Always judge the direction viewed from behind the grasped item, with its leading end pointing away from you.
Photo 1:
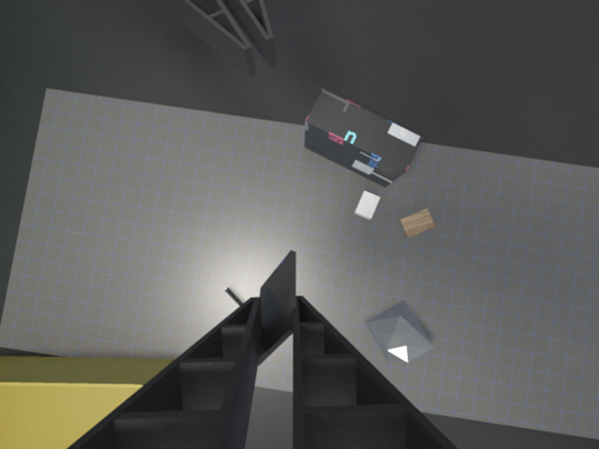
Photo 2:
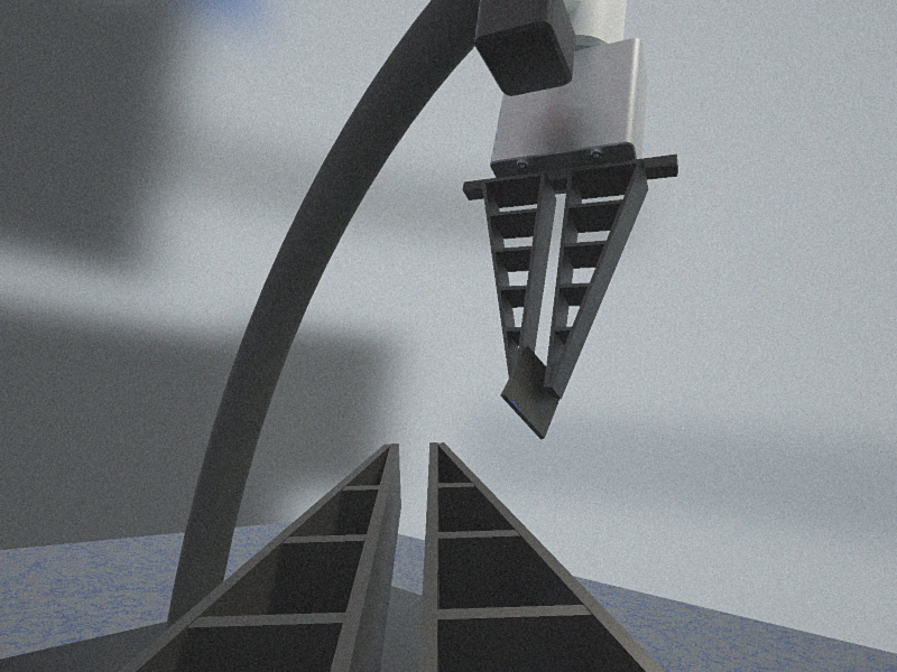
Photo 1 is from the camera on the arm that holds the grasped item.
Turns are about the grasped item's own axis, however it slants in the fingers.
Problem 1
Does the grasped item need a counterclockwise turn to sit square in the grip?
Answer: yes
